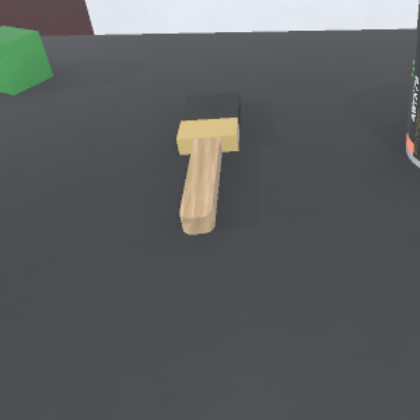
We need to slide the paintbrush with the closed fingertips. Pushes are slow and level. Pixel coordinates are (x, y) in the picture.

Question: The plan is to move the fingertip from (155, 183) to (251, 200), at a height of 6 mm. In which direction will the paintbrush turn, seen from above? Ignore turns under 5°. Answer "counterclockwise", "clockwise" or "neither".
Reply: counterclockwise
